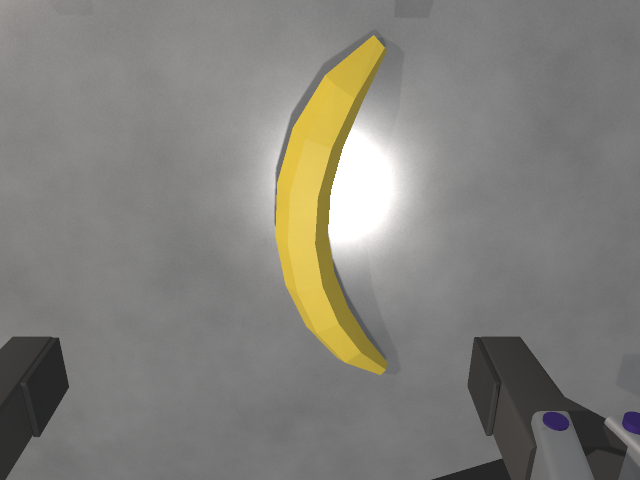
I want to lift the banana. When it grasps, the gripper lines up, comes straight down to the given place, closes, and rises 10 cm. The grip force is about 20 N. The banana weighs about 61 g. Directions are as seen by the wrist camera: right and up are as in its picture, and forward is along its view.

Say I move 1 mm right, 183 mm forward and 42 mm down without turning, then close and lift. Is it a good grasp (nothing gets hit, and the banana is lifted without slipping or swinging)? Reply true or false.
false

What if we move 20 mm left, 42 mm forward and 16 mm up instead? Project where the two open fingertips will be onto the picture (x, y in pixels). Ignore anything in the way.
(59, 281) and (372, 282)

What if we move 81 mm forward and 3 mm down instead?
(159, 325) and (415, 325)

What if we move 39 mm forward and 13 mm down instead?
(120, 379) and (437, 379)

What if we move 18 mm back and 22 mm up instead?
(27, 274) and (491, 274)

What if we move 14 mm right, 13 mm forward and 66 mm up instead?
(141, 99) and (512, 101)

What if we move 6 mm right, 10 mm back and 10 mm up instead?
(74, 326) and (510, 326)
